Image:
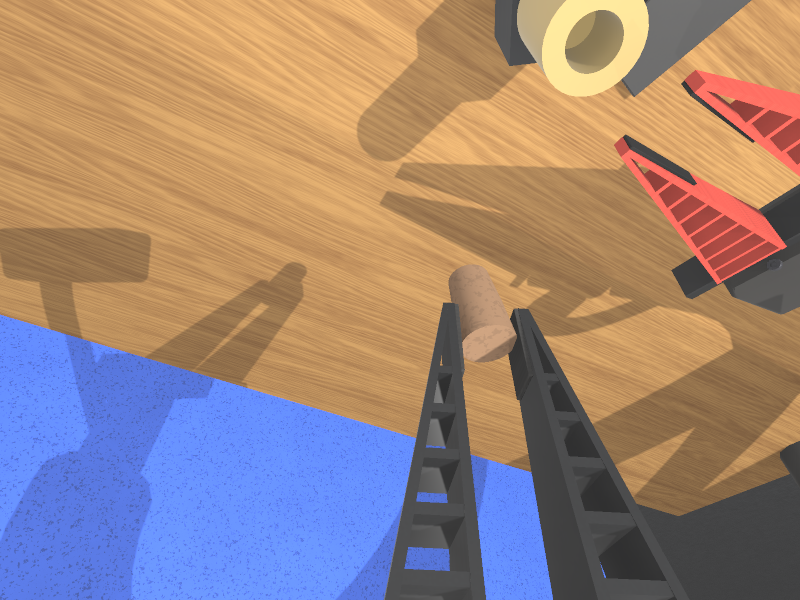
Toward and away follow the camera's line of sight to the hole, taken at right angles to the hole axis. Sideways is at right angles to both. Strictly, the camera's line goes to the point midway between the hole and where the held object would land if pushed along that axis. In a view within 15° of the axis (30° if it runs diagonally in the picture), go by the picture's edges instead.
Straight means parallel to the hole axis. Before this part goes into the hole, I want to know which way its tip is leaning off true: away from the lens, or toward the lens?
Toward the lens
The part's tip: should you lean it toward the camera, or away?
away
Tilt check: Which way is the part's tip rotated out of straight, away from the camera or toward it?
The tip is rotated 4° toward the camera.
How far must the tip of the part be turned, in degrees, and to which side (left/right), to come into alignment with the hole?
6 degrees, right
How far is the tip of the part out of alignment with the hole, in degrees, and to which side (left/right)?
6 degrees, left
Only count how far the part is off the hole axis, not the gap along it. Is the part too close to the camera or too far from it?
Too far
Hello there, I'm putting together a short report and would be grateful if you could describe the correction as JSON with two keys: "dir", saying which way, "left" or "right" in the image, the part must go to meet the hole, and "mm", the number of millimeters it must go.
{"dir": "right", "mm": 57.0}
